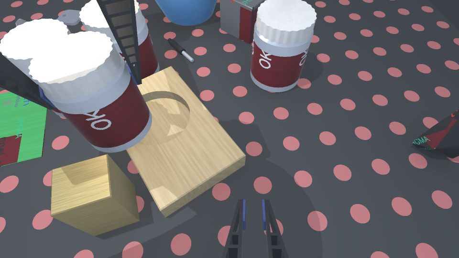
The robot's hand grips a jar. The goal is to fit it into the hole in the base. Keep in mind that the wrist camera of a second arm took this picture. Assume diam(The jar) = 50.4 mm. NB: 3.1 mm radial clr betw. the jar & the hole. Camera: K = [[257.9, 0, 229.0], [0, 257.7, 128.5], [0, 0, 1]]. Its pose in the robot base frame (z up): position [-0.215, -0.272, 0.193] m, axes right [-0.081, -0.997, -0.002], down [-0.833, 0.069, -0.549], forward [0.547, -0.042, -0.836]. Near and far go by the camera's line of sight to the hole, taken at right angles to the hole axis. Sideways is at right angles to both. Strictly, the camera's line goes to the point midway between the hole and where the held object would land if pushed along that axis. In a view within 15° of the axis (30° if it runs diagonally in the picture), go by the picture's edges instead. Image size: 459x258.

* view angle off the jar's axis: 45°
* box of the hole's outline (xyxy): [122, 90, 189, 145]
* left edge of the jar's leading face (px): (93, 140)
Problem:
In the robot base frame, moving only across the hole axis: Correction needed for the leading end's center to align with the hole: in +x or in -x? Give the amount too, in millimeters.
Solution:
11.5 mm +x
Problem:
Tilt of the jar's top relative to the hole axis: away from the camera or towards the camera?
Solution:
away
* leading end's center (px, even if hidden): (121, 126)
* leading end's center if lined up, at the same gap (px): (155, 113)
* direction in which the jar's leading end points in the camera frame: [0.08, 0.59, 0.80]
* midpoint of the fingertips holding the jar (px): (96, 91)
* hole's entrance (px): (156, 116)
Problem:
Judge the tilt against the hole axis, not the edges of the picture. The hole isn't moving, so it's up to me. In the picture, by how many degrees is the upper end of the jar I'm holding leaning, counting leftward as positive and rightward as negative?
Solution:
2°
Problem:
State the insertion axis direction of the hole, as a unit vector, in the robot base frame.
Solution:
[0.00, 0.00, -1.00]
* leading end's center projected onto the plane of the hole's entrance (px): (123, 129)
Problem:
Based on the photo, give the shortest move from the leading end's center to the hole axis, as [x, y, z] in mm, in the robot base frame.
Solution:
[11.5, -25.7, 0.0]
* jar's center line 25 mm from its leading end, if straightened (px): (109, 107)
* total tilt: 6°
